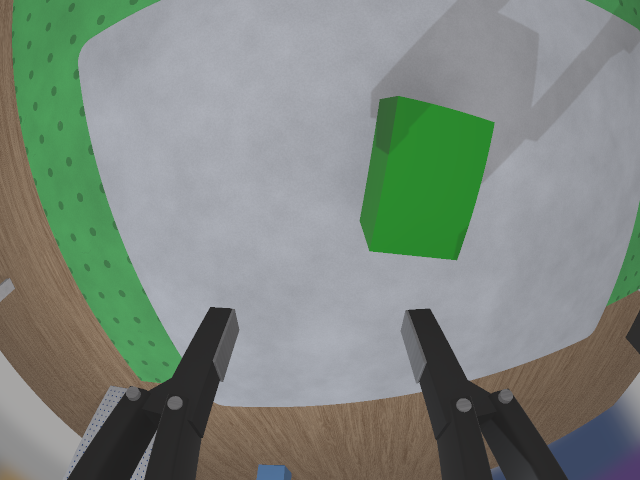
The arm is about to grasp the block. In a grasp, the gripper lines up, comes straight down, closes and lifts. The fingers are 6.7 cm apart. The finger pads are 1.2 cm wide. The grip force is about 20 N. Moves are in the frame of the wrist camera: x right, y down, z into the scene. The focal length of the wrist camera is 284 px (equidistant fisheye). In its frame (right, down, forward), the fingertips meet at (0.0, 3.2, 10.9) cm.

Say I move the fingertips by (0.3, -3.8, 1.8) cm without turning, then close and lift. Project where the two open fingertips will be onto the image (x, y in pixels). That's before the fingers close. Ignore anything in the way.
(252, 227) and (399, 228)

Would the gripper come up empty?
Yes.

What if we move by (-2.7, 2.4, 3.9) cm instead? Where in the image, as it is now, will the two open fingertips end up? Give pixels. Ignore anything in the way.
(214, 338) and (332, 343)

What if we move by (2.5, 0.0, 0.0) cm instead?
(299, 321) and (458, 316)
